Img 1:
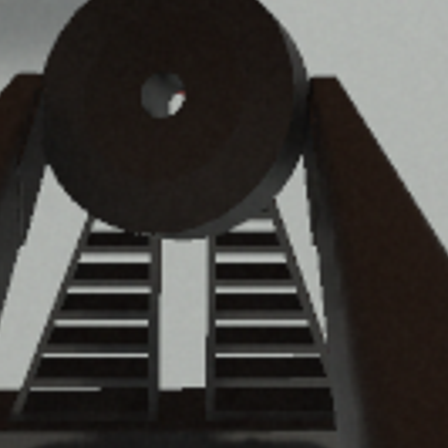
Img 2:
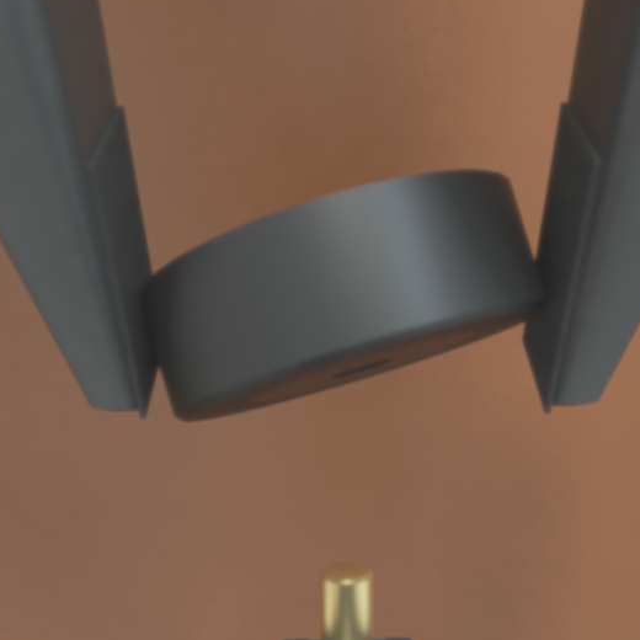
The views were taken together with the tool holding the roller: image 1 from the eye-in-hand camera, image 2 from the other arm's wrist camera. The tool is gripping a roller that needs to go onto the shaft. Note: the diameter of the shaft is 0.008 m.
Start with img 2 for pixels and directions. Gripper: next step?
Swing the roller's tail end 16° to the right and 12° nearer to the camera, pivoting on its leading end. Shift the roller 2.4 mm to the left and 7.8 mm further from the camera. Then guide it straight on.

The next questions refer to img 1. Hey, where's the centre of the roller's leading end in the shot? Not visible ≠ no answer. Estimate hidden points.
(189, 109)

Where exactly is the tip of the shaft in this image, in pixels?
(184, 69)

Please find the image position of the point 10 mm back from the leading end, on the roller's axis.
(173, 100)

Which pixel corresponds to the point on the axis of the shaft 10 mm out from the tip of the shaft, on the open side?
(182, 69)

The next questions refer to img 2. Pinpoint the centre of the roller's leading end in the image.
(362, 368)

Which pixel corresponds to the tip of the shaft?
(346, 570)

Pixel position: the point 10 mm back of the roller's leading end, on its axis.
(339, 295)

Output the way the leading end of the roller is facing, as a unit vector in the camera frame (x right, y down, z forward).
[0.29, 0.96, -0.01]

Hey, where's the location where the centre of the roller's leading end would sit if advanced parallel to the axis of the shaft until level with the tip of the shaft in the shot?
(363, 591)

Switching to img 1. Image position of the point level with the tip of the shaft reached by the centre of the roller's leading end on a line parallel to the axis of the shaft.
(193, 104)
